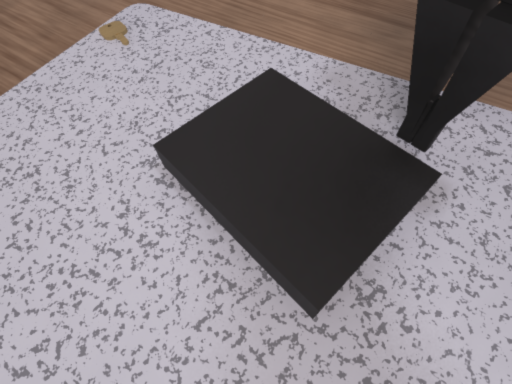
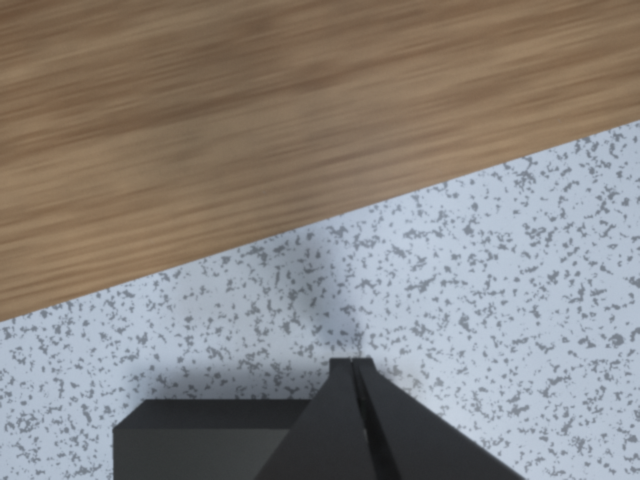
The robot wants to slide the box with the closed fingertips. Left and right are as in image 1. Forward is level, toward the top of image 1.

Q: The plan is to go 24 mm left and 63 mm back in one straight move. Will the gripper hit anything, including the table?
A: Yes.
